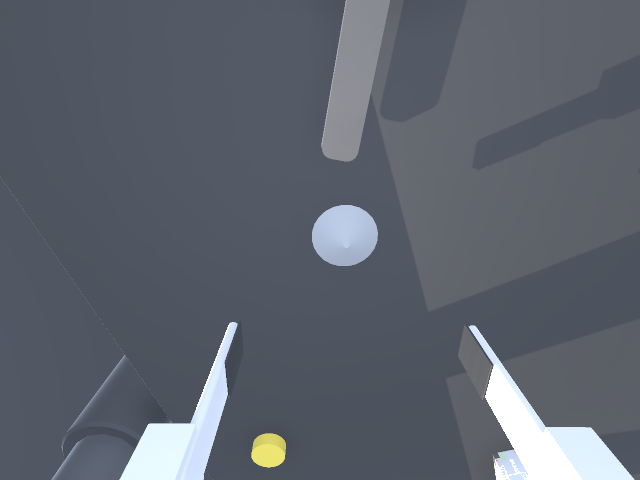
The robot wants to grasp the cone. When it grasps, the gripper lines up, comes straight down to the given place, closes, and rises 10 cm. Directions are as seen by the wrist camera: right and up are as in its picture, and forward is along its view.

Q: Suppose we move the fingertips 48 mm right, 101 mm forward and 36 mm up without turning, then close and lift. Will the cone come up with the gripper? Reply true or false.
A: false

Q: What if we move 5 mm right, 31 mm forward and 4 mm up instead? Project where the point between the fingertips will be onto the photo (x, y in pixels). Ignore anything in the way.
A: (355, 315)

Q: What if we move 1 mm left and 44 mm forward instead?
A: (344, 318)

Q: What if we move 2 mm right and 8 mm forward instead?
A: (355, 334)

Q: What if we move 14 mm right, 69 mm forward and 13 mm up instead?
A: (363, 290)

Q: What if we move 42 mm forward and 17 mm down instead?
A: (345, 347)

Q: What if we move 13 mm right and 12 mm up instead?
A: (379, 314)

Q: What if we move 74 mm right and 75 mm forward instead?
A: (446, 308)

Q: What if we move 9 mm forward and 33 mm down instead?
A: (350, 398)
